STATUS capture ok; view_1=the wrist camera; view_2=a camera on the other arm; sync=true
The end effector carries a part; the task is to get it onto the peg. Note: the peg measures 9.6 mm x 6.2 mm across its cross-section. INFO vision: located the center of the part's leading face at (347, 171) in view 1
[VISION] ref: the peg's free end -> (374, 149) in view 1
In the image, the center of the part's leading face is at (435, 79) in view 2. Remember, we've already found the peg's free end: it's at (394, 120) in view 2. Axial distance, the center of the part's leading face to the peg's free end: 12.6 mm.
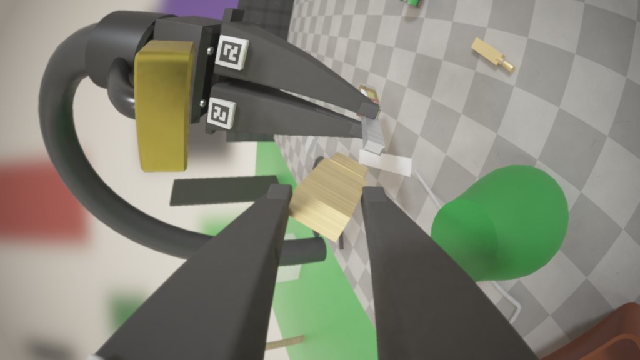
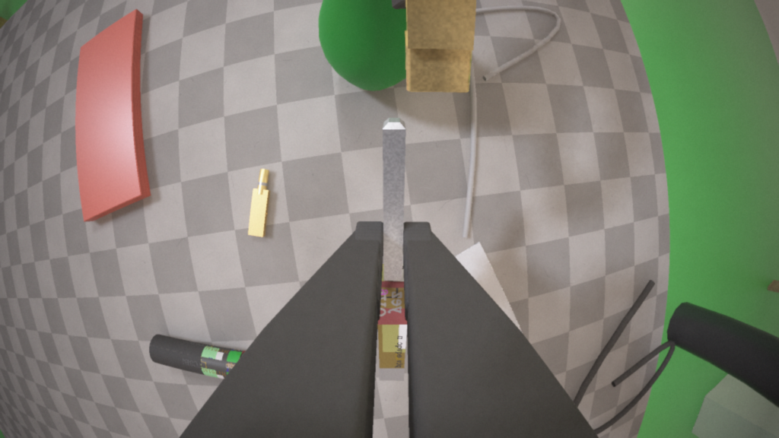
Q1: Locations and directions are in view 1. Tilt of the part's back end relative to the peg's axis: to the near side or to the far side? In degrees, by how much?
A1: 9 degrees to the near side

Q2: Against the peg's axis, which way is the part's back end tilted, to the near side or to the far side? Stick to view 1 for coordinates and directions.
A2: near side

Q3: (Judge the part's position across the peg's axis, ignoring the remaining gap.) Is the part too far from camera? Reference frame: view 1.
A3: Yes

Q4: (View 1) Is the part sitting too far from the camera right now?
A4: Yes

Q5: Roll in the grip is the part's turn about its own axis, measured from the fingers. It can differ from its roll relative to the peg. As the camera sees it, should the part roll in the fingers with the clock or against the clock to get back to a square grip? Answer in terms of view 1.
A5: against the clock

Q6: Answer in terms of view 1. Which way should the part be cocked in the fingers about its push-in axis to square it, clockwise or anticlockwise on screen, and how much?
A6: anticlockwise, 21°

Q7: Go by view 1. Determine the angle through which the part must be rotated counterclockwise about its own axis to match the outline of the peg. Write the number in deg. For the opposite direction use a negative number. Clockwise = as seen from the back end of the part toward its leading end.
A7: +1

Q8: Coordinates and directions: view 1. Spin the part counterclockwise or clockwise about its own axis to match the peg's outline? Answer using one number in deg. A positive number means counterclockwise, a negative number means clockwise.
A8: +1

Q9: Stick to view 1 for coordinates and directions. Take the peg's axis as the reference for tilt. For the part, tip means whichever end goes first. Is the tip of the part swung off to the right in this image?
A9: Yes.

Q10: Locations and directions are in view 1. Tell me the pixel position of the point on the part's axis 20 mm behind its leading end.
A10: (333, 190)

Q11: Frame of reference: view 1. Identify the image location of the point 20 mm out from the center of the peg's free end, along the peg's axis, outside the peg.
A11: (377, 171)

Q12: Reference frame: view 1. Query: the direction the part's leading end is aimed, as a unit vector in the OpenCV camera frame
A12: [0.36, -0.43, 0.83]

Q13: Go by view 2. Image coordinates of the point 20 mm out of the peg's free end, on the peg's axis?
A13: (394, 49)

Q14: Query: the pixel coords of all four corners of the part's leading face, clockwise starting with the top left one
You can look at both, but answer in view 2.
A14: (405, 68), (457, 68), (469, 93), (406, 92)

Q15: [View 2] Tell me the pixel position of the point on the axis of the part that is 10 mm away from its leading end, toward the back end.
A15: (435, 39)

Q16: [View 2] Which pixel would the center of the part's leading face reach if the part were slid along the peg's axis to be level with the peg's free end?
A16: (432, 129)

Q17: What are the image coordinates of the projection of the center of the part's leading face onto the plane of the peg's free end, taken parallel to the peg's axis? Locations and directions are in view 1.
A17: (348, 157)

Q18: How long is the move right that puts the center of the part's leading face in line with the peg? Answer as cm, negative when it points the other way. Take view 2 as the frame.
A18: -1.02

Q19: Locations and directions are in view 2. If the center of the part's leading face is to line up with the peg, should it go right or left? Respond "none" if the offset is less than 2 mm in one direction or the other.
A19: left
